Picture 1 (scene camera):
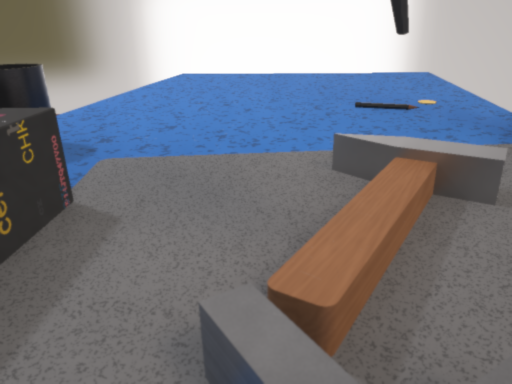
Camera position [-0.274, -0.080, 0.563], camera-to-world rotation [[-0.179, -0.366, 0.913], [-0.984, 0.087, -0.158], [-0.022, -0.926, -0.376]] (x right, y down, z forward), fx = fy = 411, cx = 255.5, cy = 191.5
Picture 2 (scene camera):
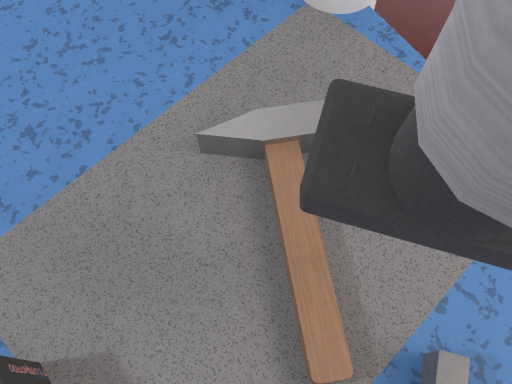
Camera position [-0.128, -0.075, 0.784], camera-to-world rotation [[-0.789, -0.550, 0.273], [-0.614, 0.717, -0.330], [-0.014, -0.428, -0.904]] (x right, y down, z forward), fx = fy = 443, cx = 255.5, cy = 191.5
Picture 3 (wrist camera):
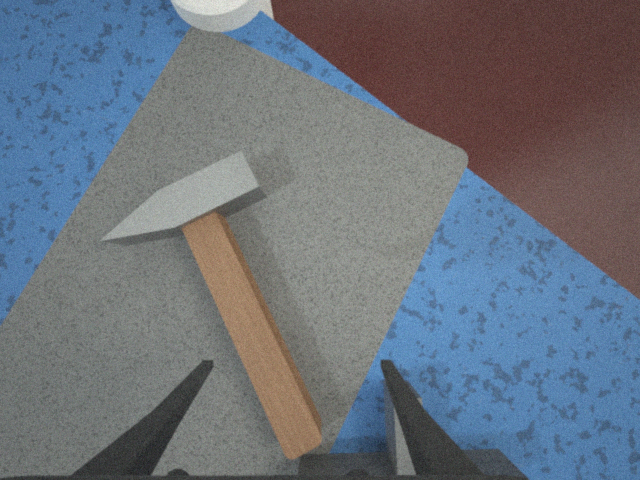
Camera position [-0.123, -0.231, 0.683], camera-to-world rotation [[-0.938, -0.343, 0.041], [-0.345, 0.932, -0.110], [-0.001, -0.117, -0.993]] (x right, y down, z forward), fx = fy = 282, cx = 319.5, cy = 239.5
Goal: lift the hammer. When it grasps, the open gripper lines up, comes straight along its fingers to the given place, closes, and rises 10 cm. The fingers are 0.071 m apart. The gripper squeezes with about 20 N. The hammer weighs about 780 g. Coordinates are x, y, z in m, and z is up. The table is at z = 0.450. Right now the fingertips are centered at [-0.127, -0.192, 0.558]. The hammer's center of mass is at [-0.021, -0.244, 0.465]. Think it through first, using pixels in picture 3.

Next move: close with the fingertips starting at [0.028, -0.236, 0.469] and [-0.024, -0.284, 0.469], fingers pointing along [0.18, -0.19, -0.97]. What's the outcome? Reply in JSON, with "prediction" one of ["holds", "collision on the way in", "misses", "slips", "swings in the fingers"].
Open fingertips: [139, 200] and [224, 165]
Their height above the table: 0.019 m
Way in: a finger hits the hammer at [222, 165].
Answer: {"prediction": "collision on the way in"}
